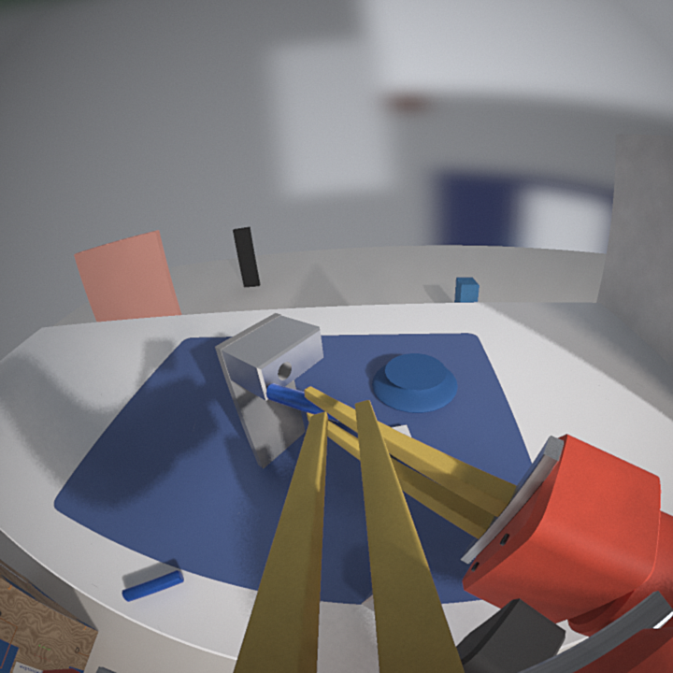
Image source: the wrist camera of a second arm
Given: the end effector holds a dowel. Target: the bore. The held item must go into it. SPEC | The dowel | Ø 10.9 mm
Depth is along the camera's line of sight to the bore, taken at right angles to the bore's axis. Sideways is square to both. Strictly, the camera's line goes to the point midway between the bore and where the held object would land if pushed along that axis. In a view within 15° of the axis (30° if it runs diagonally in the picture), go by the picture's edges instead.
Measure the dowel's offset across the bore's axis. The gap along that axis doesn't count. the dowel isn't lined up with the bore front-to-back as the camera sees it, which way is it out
forward, toward the camera

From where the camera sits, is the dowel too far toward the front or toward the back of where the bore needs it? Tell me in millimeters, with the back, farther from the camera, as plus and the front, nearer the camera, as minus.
-5.6 mm

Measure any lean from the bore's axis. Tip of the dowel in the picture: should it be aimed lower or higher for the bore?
higher

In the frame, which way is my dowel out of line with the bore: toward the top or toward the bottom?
bottom

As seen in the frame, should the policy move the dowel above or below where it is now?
Above

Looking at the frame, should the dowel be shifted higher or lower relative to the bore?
Higher
